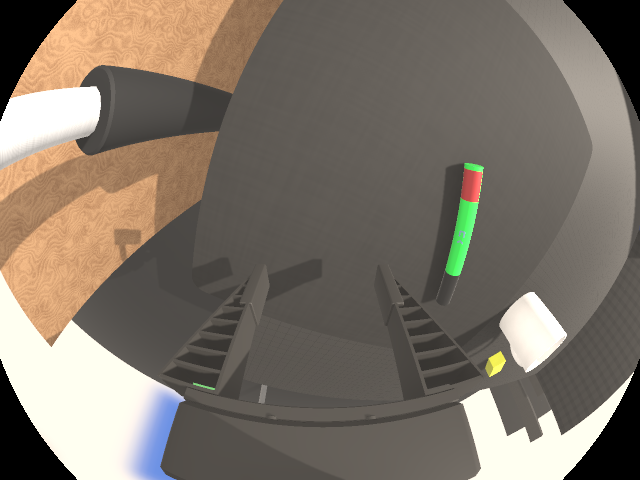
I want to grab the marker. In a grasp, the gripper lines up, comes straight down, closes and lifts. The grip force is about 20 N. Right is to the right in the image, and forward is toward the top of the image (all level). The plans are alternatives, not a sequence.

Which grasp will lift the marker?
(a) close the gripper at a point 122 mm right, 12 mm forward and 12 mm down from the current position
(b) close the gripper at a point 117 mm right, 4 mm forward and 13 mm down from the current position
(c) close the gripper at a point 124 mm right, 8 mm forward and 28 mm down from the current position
(c)

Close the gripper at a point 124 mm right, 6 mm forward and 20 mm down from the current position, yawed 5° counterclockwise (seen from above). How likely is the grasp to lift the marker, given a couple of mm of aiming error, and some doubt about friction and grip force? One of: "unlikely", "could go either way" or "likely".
unlikely

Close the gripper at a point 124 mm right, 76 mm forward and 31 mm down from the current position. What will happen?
It's held firmly, and lifts cleanly.
